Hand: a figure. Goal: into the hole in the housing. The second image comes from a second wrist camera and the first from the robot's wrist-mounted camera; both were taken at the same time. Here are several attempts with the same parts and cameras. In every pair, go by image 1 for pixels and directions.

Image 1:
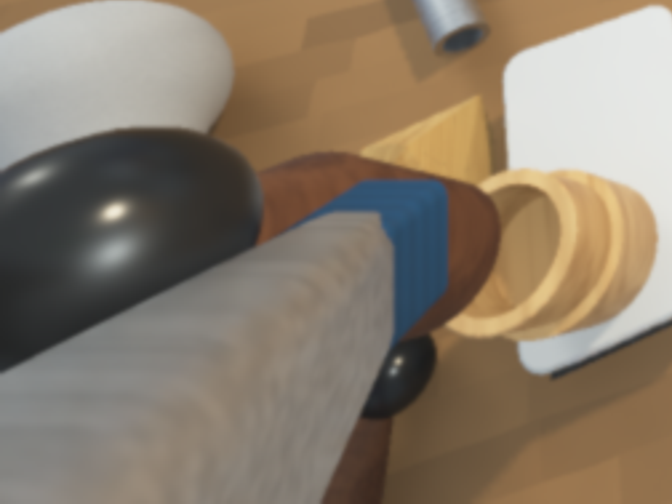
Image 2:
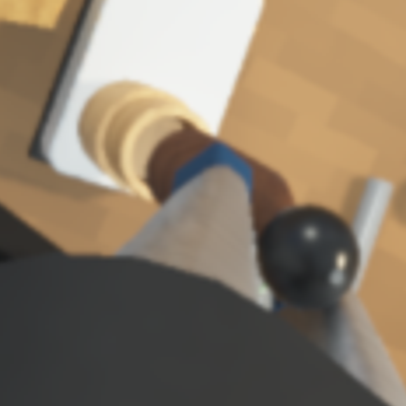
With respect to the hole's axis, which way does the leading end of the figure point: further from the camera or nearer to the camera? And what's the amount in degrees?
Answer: further, 7°
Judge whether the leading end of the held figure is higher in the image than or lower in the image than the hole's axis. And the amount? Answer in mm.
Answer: lower, 1.2 mm
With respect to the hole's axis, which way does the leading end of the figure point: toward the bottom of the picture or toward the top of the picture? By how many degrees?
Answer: 0°
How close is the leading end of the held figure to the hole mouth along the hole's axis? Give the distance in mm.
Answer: 17.1 mm

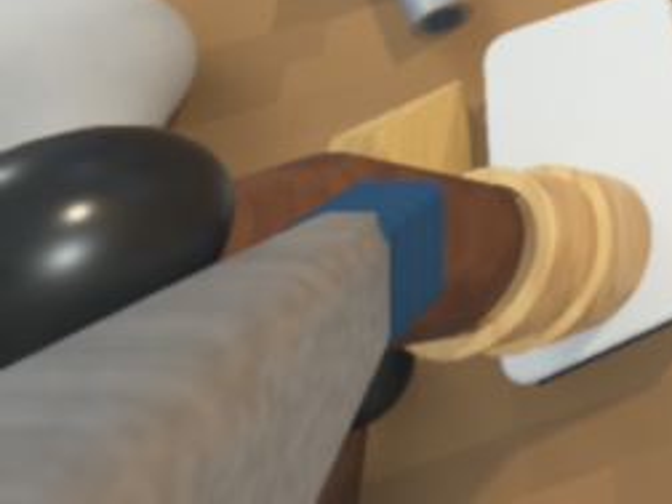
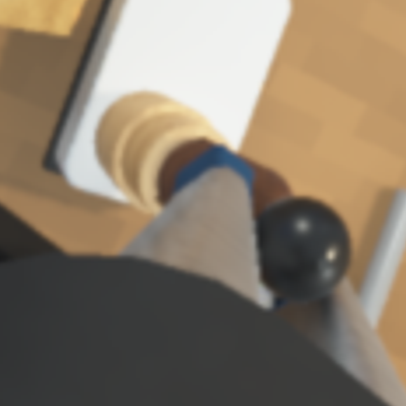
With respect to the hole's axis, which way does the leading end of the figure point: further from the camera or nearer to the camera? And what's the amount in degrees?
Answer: 0°
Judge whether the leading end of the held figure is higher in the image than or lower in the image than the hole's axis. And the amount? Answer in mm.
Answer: higher, 0.1 mm
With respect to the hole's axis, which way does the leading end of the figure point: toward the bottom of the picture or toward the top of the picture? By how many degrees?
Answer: down, 2°
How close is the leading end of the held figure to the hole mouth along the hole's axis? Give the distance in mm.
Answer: 3.3 mm

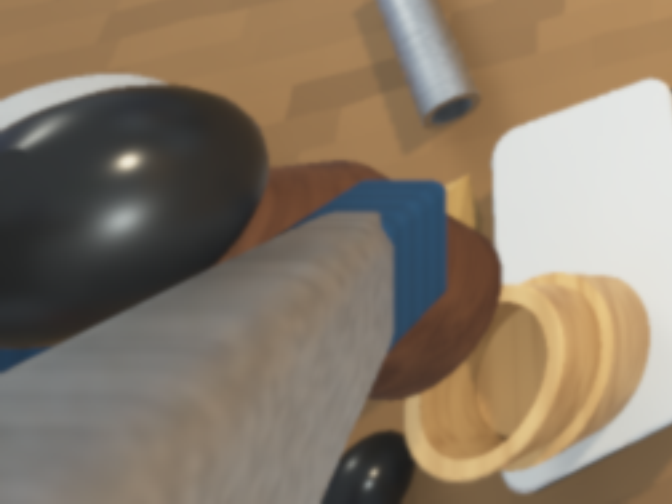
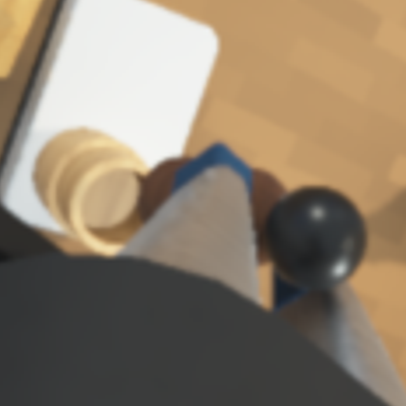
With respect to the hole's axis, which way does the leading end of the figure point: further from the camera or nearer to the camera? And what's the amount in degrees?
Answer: further, 4°
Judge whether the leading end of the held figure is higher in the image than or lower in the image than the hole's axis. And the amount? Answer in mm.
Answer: higher, 9.0 mm
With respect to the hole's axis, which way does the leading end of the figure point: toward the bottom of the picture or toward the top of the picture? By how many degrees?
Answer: down, 8°
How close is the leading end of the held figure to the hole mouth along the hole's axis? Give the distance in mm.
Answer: 22.9 mm

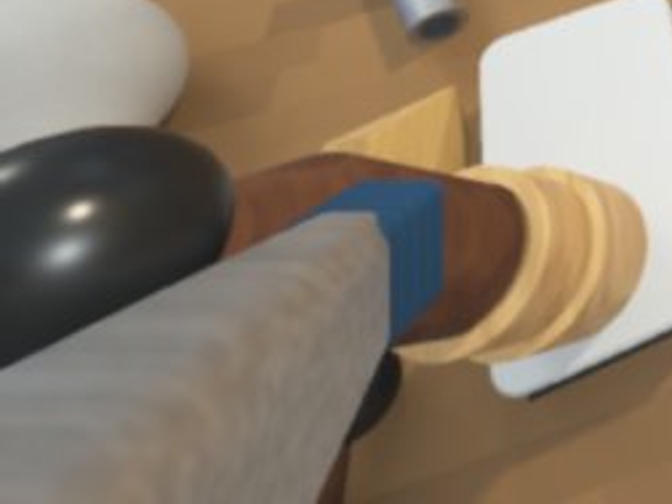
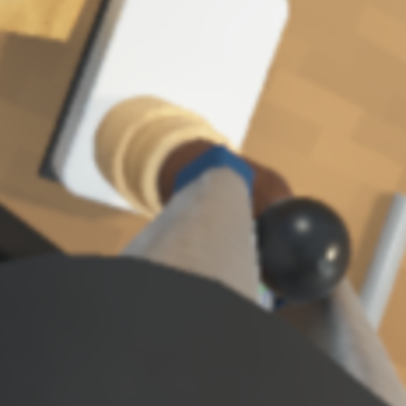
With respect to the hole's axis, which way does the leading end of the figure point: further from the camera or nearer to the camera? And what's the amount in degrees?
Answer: 0°
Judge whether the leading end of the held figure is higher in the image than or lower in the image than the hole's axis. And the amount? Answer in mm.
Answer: 0.0 mm
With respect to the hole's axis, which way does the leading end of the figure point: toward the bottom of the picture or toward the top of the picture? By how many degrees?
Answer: 0°
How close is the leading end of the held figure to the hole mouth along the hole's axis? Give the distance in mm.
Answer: 0.9 mm

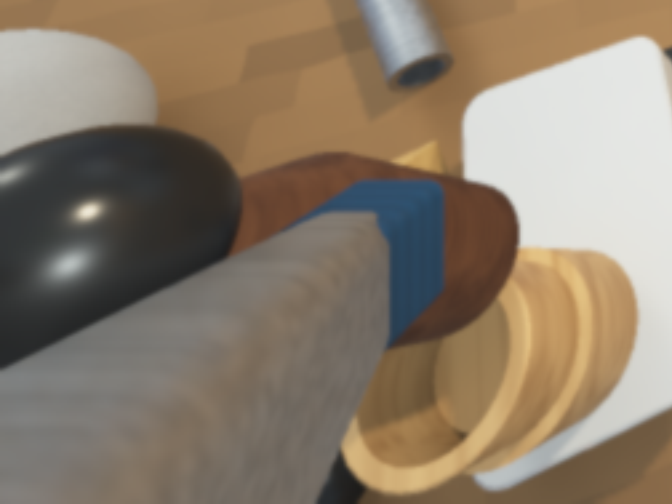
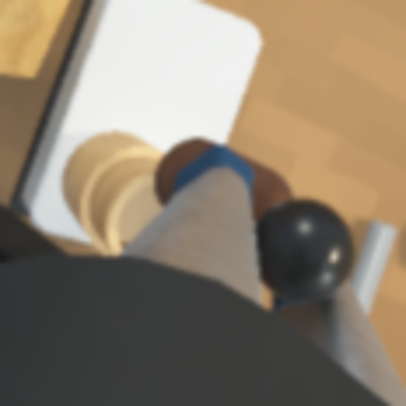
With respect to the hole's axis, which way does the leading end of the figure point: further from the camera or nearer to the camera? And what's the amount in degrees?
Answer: further, 1°
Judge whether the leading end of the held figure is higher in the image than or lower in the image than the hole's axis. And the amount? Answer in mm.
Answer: higher, 12.5 mm
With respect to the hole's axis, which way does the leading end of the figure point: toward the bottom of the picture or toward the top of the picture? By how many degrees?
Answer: 0°
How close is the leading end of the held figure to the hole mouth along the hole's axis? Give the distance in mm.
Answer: 1.6 mm

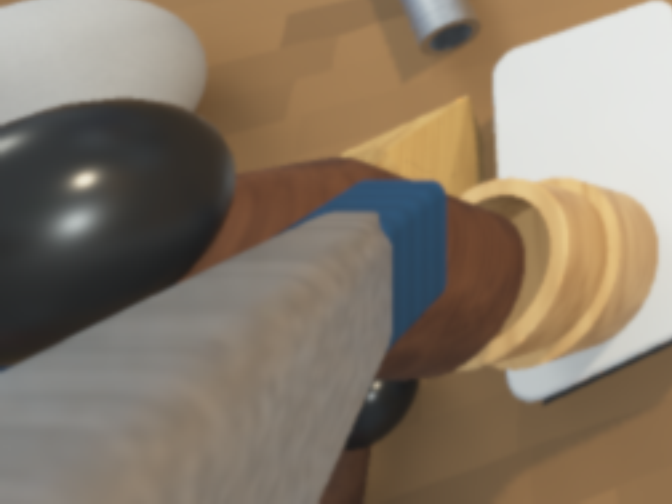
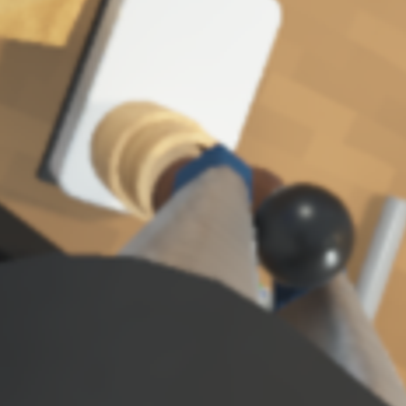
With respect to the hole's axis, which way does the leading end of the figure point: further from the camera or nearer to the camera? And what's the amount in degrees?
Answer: nearer, 3°
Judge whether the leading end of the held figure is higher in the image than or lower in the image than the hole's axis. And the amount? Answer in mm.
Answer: lower, 2.5 mm
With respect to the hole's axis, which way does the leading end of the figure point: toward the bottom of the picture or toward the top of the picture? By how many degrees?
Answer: down, 7°
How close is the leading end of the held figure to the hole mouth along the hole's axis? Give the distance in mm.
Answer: 6.2 mm
